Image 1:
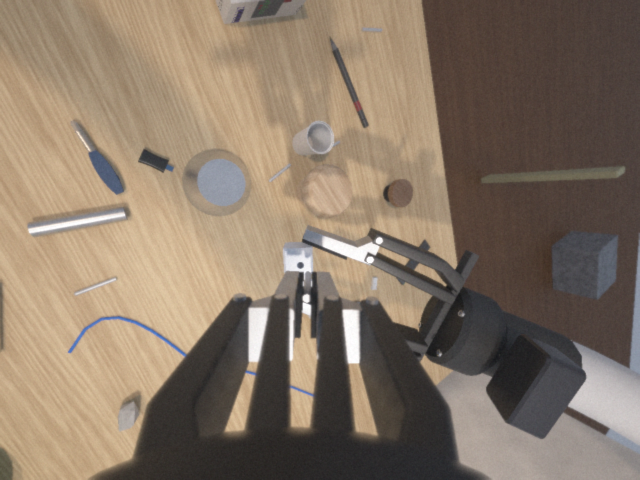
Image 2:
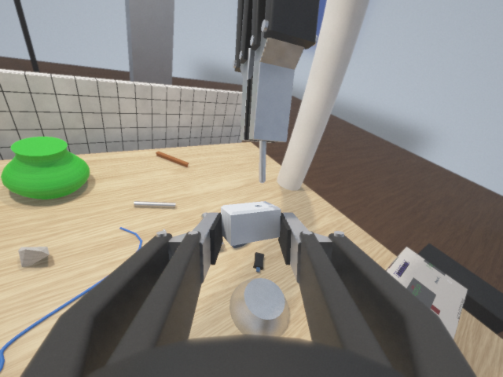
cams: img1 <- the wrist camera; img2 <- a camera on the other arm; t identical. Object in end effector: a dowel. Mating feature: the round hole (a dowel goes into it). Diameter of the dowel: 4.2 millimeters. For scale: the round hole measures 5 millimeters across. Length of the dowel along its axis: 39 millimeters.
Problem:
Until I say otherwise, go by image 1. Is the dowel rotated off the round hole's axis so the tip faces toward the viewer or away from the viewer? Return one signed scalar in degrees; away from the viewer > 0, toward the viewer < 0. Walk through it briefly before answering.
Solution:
If it were straight, the dowel would be seen about 19° from end-on
It's seen about 19° from end-on
Its back end leans 19 - 19 = 0°
Final answer: 0
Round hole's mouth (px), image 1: [300, 265]
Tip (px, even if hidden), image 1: [308, 273]
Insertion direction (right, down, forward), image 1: [-0.03, -0.21, 0.98]
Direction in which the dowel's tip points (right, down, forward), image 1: [-0.03, -0.21, 0.98]
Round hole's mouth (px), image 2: [258, 205]
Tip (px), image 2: [262, 183]
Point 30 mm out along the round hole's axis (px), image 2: [259, 160]
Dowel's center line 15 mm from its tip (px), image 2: [262, 159]
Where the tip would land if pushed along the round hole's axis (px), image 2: [261, 207]
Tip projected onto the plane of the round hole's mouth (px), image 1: [308, 265]
